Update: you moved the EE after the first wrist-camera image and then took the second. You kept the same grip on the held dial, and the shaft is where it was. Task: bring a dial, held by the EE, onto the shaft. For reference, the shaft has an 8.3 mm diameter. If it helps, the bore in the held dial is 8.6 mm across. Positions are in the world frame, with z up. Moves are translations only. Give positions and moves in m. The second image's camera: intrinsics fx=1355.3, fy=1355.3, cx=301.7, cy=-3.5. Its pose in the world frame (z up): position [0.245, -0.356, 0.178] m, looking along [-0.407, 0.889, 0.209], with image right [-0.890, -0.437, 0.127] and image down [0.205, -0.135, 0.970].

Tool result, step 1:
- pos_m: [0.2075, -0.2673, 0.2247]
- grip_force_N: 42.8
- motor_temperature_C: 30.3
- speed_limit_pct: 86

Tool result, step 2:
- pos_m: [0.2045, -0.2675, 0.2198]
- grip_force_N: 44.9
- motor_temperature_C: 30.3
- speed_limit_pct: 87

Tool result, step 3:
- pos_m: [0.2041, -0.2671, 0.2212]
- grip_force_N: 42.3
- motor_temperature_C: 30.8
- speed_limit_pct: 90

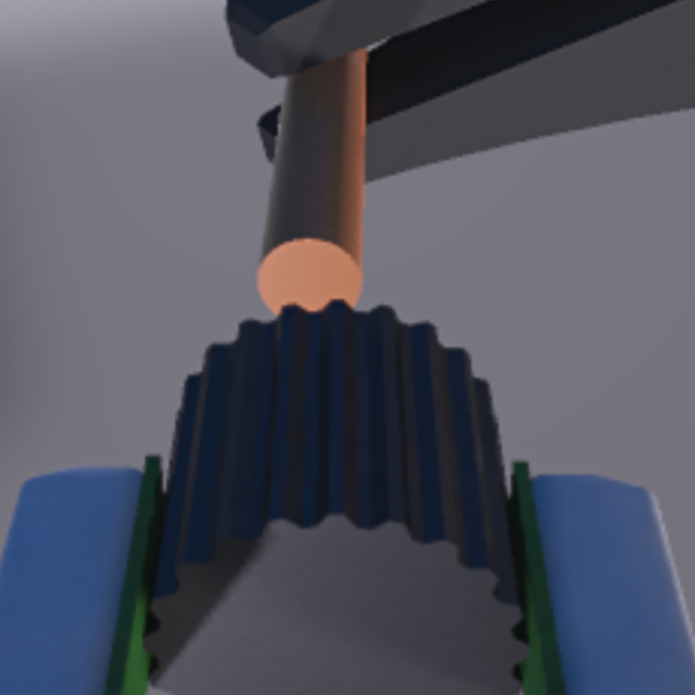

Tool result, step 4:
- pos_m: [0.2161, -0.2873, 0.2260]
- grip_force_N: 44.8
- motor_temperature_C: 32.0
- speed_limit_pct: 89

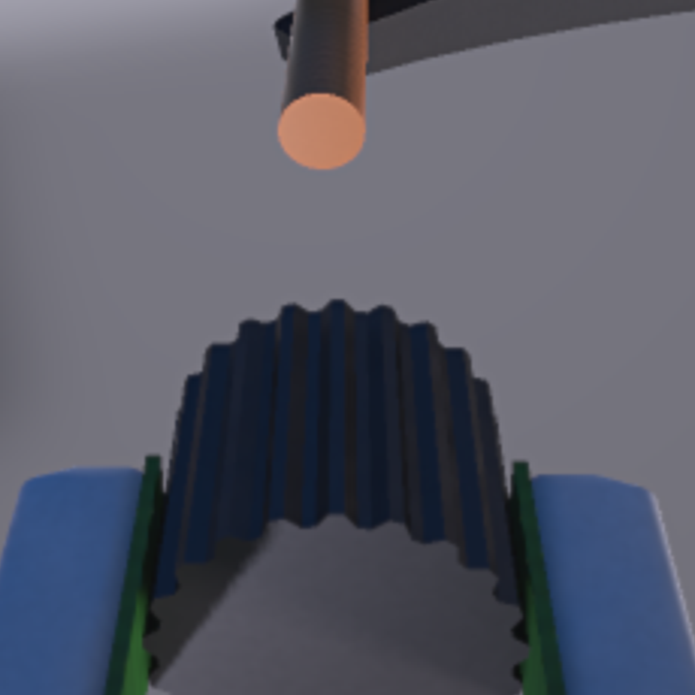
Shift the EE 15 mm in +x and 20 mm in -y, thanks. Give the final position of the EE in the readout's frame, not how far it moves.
[0.2311, -0.3073, 0.2260]

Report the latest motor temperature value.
32.0 C

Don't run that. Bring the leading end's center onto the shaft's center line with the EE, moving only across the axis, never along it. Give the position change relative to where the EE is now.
[0.0024, 0.0019, 0.0020]

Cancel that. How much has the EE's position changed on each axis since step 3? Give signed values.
[0.0120, -0.0202, 0.0048]
